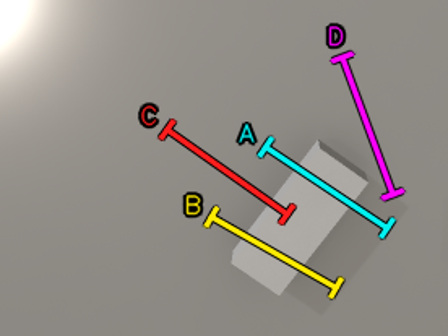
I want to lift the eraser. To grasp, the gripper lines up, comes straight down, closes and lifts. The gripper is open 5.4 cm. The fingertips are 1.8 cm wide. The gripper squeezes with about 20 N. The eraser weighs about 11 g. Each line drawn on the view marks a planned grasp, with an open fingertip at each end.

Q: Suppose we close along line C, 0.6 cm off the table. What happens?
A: A finger hits the eraser on the way in.
